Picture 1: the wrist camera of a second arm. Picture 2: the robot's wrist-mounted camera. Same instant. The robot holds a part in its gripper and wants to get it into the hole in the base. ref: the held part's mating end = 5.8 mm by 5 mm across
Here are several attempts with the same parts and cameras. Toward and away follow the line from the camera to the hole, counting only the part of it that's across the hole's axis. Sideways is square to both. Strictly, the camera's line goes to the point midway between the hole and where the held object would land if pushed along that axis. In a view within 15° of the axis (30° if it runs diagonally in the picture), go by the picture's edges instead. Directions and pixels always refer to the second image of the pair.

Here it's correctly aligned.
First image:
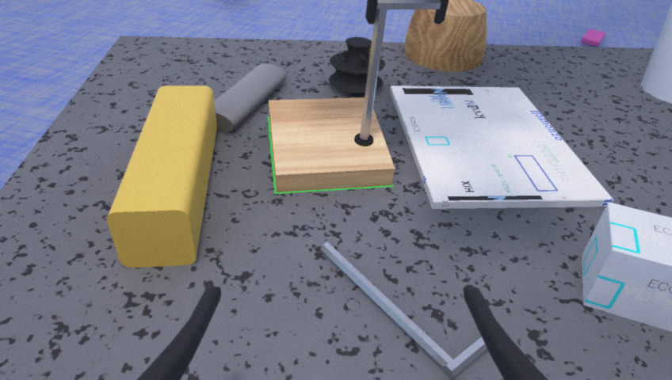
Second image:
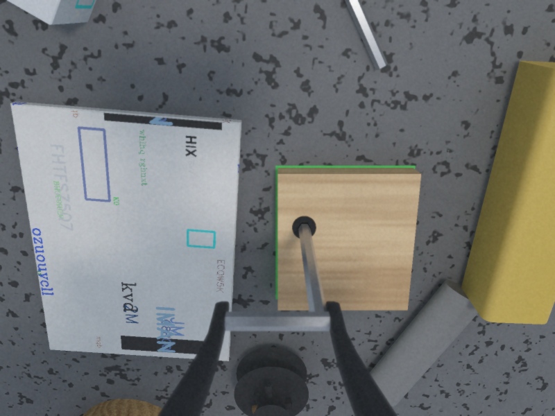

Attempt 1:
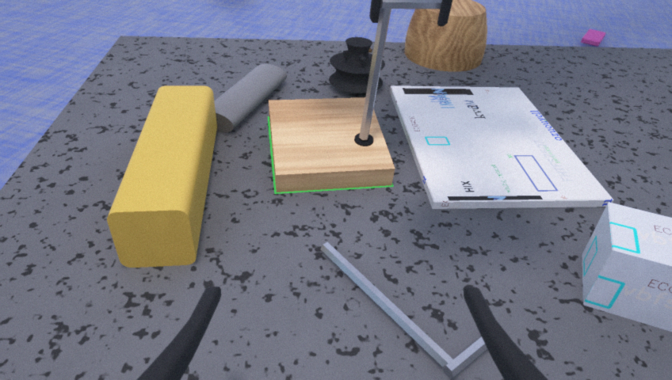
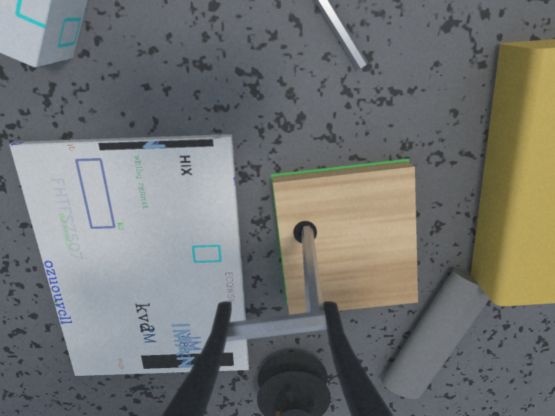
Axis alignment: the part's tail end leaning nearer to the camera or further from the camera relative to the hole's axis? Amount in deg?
Nearer, 1°
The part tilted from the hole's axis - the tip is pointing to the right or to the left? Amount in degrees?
Right, 1°
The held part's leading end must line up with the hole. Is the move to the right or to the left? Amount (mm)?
Left, 1.1 mm
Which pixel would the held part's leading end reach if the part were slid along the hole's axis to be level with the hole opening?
x=306, y=229

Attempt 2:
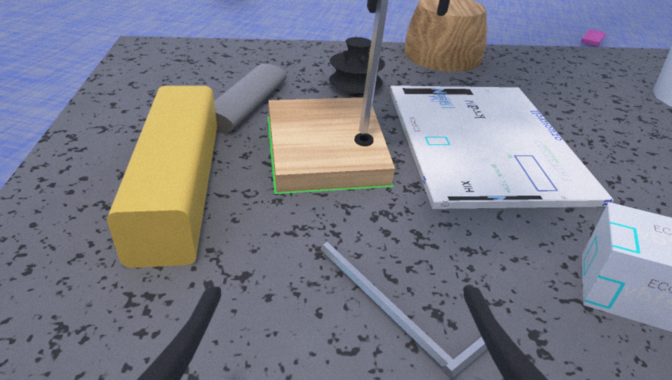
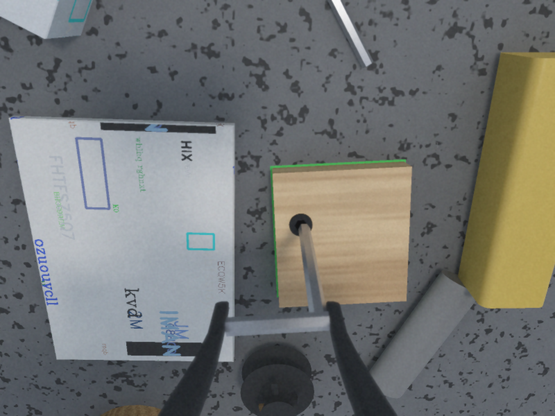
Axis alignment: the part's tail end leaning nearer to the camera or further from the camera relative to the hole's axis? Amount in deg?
Further, 1°
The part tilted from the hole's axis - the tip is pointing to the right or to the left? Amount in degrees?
Right, 1°
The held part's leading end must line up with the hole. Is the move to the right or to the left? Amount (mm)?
Left, 1.2 mm
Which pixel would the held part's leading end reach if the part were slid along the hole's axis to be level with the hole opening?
x=303, y=224

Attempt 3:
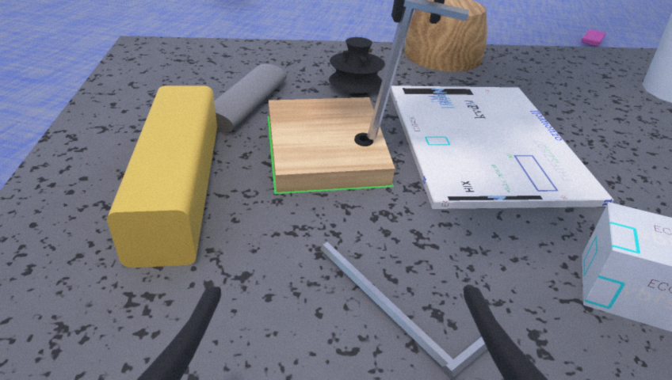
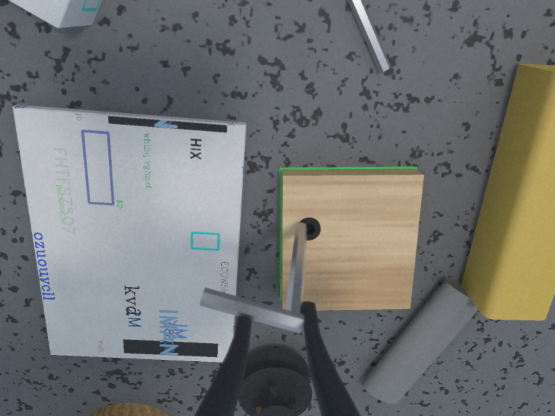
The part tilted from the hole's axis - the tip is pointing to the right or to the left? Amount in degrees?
Right, 7°
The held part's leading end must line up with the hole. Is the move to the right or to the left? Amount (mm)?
Right, 3.3 mm
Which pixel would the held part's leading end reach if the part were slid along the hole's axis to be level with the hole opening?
x=301, y=226

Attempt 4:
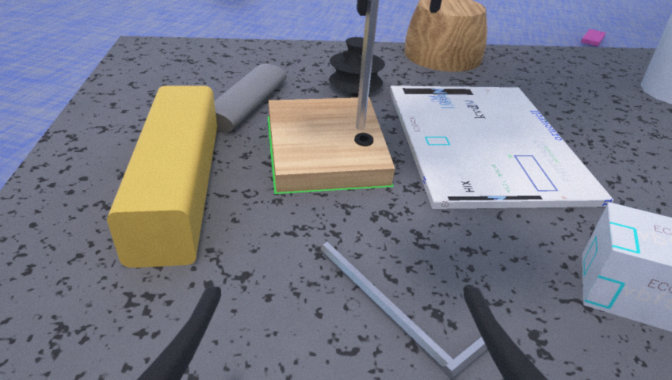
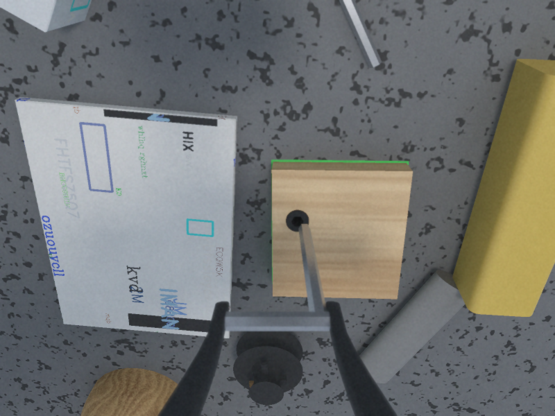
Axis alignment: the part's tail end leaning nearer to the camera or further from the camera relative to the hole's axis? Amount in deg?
Nearer, 5°
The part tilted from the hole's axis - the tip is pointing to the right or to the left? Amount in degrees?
Left, 3°
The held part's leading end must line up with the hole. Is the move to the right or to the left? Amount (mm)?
Left, 3.3 mm
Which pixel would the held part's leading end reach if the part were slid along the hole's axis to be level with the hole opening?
x=304, y=221

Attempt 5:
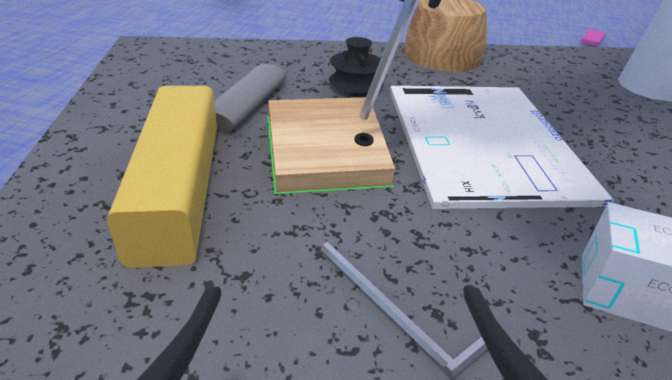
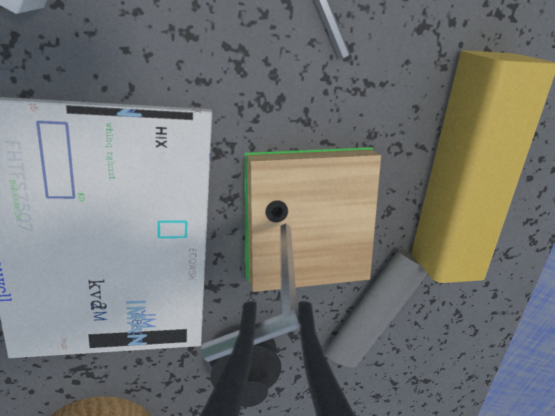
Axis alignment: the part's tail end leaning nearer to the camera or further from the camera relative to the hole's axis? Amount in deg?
Nearer, 8°
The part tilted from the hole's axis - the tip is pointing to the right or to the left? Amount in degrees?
Right, 9°
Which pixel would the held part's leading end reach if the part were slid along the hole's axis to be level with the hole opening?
x=279, y=219
